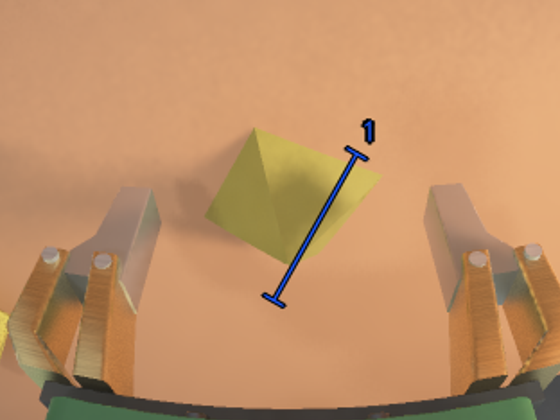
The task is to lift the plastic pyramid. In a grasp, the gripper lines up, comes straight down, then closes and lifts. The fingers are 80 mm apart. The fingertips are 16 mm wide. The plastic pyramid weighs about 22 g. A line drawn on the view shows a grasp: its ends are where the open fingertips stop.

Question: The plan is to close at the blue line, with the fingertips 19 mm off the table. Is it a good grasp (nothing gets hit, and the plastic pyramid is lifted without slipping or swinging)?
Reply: No.
